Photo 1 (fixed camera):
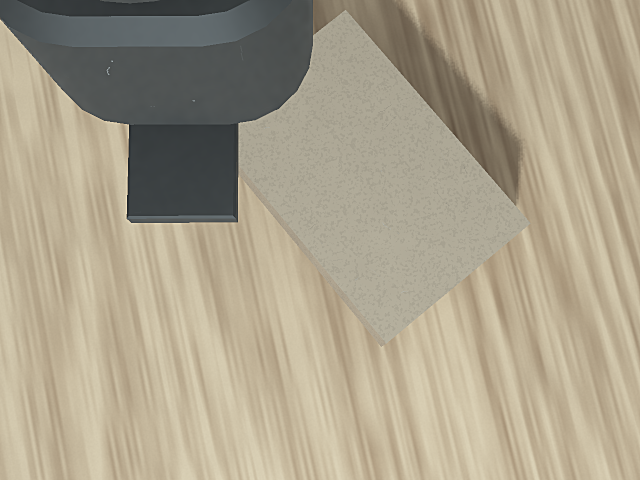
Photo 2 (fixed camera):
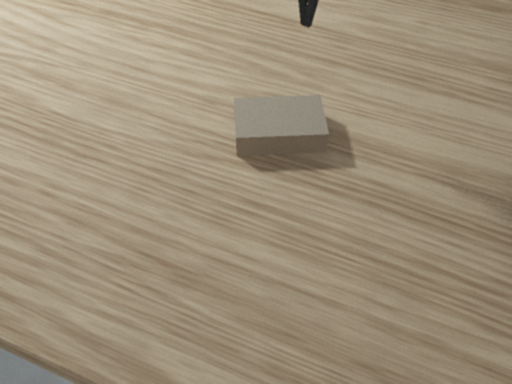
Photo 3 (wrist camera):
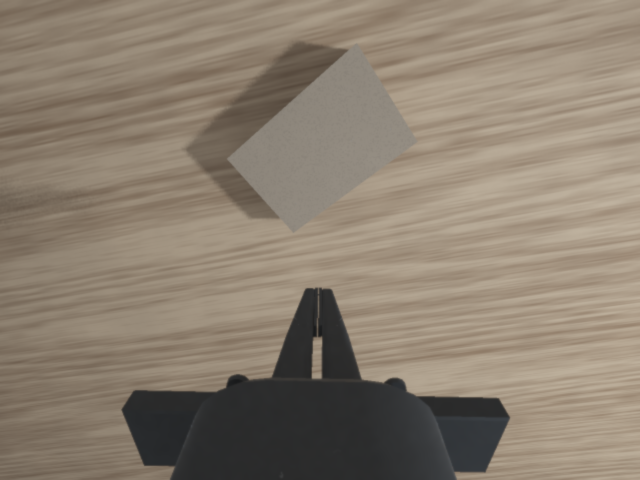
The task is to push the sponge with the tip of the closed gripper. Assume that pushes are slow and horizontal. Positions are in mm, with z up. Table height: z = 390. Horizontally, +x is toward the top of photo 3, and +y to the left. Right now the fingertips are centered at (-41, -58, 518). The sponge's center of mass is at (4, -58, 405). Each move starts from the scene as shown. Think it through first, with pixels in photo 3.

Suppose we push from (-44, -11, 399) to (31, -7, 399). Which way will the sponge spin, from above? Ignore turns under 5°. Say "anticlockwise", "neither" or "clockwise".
Center of mass: (321, 147)
Path: (262, 207) to (246, 105)
Looking along the push, its line passes 50 mm left of the center of mass.
Pushing on the left turns it clockwise.
Answer: clockwise

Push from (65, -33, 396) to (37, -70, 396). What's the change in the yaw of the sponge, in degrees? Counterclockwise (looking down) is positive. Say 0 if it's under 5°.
Center of mass: (321, 147)
Path: (283, 47) to (338, 95)
Looking along the push, its line passes 34 mm left of the center of mass.
Pushing on the left turns it clockwise.
Answer: -18

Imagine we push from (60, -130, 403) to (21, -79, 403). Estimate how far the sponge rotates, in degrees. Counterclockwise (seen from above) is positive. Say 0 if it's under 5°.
Center of mass: (321, 147)
Path: (433, 54) to (351, 121)
The line of the push goes through the center of mass.
That leaves almost no lever to turn it.
Answer: 0
